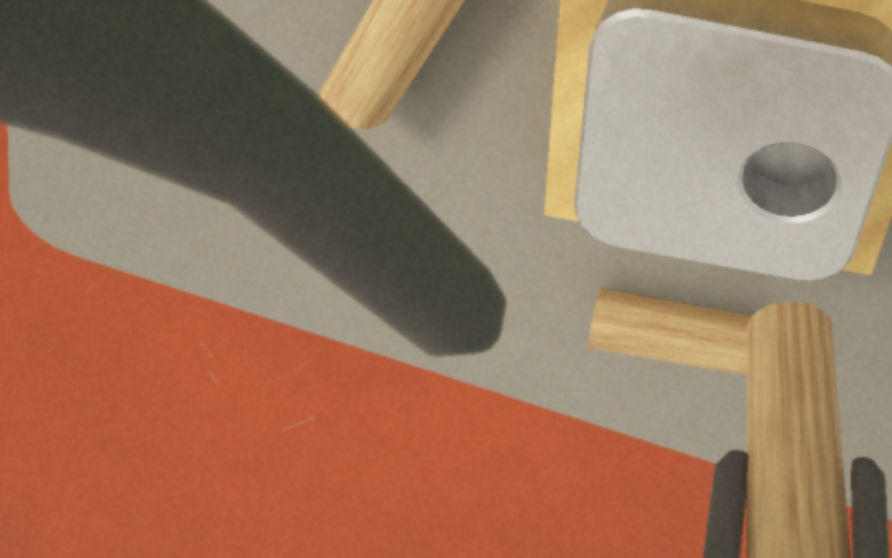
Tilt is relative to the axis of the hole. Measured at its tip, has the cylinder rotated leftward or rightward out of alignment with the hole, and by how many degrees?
Leftward, 5°

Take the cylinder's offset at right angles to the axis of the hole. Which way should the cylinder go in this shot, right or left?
It should go left.

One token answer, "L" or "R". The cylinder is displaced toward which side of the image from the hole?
R

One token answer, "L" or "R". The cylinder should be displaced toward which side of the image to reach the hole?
L

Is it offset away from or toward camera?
Away

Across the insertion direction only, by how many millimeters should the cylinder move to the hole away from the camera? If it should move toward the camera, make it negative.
-7.1 mm

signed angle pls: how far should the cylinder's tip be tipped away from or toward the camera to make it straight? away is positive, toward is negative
+6°

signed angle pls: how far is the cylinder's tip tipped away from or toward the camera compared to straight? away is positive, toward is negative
-6°

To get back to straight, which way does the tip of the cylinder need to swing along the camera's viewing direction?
Away from the camera
